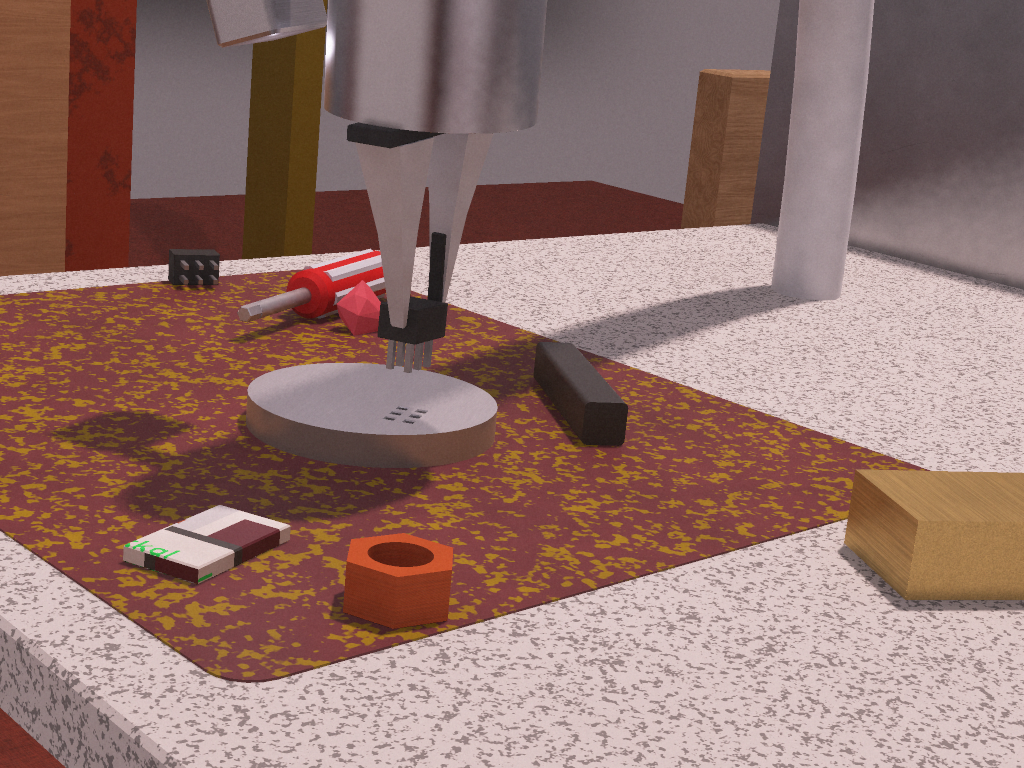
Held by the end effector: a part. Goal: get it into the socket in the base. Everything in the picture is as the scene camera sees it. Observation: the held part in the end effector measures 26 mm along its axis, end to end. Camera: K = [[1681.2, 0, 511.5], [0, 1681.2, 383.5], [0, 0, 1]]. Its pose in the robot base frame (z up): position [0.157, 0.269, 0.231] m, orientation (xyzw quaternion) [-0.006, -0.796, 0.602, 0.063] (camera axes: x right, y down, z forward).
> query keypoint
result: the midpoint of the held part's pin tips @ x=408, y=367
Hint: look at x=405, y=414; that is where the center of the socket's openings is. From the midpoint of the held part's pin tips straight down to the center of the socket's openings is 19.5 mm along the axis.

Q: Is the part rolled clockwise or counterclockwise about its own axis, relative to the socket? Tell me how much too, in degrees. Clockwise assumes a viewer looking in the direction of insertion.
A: clockwise, 10°
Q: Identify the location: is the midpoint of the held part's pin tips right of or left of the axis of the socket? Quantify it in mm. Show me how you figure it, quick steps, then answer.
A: Bottom at x=408, y=367, socket at x=405, y=414
Gap along the axis ≈ 19.5 mm
Pushed straight in, it lands at x=404, y=414
Its miss has a component of 1.2 px left
Scale that way ≈ 2.5 px/mm
Offset = 1.2 / 2.5 = 0.5 mm
Answer: left, 0.5 mm
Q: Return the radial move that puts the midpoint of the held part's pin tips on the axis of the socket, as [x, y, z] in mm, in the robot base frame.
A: [-0.5, 0.4, 0.0]
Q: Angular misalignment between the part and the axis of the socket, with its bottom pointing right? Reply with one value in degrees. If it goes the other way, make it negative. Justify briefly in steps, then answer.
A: Bottom at x=408, y=367
20 mm back along its center line: x=413, y=318
If it were straight, that would be at x=412, y=318
The difference has a component of 0.9 px right
At about 2.54 px/mm, that's 0.9 / 2.54 = 0.4 mm
Its top leans asin(0.4 / 20) = 1° that way, so its bottom points left
Answer: -1
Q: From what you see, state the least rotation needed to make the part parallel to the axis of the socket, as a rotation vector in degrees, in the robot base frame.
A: [-3, 1, 0]
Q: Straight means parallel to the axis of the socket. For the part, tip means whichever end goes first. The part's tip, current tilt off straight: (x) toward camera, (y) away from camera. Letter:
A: x
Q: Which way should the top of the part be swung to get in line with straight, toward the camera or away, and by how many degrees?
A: Toward the camera, 3°
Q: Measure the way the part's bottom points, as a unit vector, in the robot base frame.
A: [0.02, 0.06, -1.00]
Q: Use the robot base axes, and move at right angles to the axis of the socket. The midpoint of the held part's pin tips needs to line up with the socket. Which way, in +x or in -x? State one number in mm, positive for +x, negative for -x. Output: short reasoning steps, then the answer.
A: Move right ≈ 0.5 mm, along [-1.00, 0.05, 0.00]
Move away from the camera ≈ -0.3 mm, along [-0.05, -1.00, 0.00]
x: 0.5 × -1.0 + -0.3 × -0.05 = -0.5 mm
Answer: -0.5
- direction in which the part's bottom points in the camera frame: [-0.11, 0.97, 0.21]
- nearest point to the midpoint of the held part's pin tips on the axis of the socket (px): x=409, y=367
